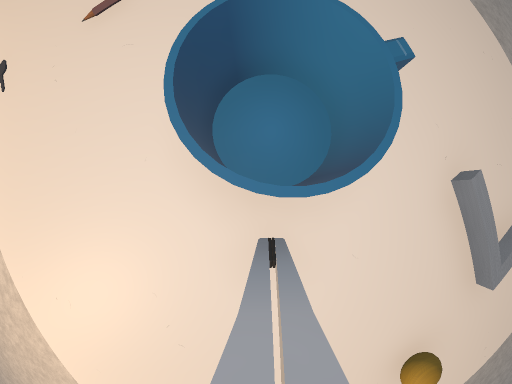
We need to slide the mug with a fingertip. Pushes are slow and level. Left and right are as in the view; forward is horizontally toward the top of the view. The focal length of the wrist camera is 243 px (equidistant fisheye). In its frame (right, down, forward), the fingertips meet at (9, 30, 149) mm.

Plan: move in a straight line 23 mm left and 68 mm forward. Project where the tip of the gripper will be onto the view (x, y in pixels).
(233, 131)

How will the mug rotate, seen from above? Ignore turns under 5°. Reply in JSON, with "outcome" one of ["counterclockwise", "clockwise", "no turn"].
{"outcome": "clockwise"}
